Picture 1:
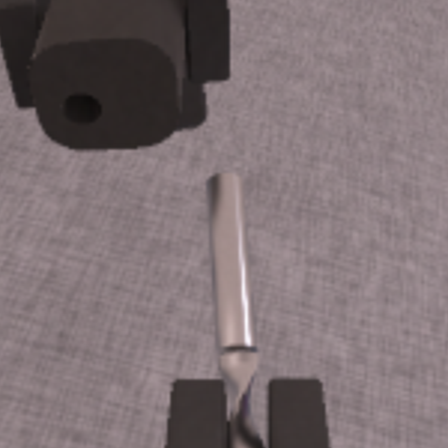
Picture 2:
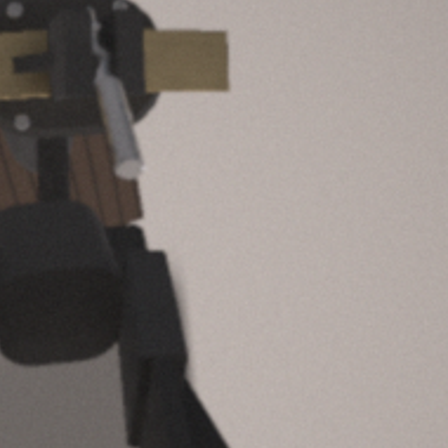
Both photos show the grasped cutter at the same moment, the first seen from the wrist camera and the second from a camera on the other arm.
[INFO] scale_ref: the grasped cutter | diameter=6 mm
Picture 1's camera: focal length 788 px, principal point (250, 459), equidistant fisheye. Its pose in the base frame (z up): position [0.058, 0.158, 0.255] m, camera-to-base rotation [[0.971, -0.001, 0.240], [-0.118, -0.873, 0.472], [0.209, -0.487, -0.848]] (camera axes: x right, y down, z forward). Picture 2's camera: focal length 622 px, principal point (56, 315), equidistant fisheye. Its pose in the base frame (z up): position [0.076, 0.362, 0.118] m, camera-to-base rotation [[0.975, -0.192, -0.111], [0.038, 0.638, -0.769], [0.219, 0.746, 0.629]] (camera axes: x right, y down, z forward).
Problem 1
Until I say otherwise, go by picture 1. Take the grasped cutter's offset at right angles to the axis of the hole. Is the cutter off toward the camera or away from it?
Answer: away
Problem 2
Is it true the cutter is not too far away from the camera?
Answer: No
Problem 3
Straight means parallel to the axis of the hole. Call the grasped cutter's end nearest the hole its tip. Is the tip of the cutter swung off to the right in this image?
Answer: No.
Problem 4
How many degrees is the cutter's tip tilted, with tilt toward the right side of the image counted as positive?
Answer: -5.4°
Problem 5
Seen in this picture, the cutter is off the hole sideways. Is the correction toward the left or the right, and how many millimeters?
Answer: Toward the left, 23 mm
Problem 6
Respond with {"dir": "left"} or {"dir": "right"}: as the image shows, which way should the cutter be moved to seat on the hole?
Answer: {"dir": "left"}
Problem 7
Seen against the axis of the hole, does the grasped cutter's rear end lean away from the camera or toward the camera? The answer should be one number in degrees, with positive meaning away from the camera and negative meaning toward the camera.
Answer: 10.5
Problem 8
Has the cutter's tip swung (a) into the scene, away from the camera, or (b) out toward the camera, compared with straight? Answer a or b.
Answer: b
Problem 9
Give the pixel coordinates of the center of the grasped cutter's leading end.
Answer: (224, 180)
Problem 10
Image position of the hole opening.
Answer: (81, 109)
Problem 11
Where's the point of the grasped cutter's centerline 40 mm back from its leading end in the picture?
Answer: (242, 420)
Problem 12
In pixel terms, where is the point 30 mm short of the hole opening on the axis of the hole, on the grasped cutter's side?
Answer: (53, 254)
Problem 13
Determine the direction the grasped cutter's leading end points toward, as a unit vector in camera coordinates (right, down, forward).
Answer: [-0.07, -0.97, 0.25]
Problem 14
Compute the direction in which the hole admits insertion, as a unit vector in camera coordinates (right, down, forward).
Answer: [-0.01, -0.90, 0.43]
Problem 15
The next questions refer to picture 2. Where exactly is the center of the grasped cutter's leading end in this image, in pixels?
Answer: (130, 169)
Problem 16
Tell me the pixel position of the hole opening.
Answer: (24, 242)
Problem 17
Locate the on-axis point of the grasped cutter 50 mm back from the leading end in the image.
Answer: (97, 45)
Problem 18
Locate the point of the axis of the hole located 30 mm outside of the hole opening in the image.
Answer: (10, 169)
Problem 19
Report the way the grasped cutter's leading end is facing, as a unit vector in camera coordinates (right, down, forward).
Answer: [0.08, 0.80, -0.59]
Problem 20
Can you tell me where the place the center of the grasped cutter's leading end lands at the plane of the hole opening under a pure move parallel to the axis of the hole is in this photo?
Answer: (137, 183)
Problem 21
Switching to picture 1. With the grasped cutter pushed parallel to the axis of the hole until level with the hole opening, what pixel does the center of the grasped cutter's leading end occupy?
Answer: (224, 158)
